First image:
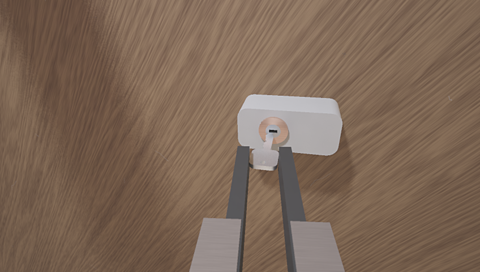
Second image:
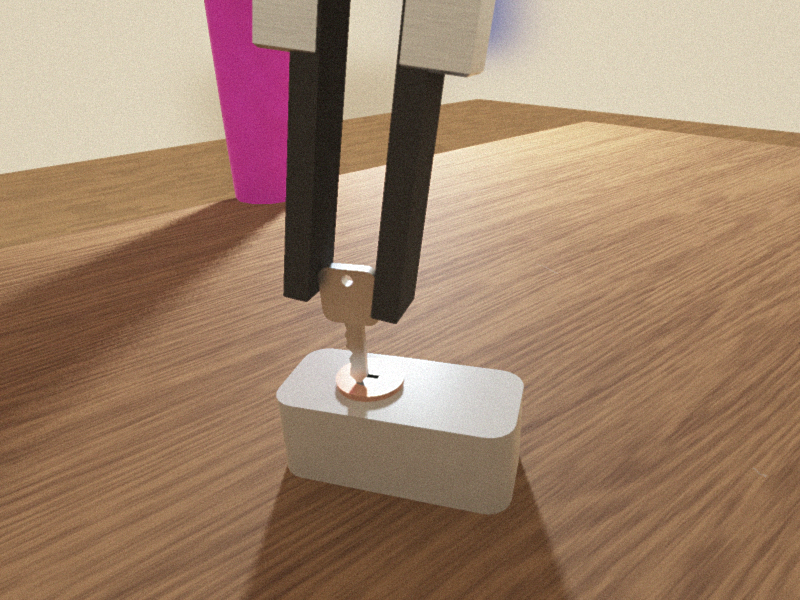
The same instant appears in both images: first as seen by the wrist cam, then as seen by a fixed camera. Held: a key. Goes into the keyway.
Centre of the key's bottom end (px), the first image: [269, 134]
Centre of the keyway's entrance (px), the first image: [273, 131]
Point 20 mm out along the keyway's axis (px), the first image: [270, 143]
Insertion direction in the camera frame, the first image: [0.21, -0.49, 0.85]
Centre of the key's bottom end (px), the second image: [359, 380]
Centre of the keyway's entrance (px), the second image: [370, 376]
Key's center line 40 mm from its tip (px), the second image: [349, 282]
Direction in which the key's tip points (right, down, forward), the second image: [0.05, 0.88, 0.47]
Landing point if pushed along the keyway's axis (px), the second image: [359, 380]
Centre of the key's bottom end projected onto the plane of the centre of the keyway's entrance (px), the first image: [269, 134]
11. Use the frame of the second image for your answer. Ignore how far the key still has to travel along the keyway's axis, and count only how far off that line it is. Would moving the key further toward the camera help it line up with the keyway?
No
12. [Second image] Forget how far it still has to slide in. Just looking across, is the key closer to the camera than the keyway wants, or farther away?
closer
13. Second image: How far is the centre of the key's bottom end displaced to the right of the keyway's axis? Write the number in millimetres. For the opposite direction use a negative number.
-3.9
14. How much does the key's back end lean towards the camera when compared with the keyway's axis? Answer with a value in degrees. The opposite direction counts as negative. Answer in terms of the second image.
2
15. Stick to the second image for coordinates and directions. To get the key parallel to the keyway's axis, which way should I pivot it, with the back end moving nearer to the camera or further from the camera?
Further
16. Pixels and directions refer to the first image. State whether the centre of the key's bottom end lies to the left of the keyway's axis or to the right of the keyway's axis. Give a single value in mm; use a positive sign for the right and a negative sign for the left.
-2.0
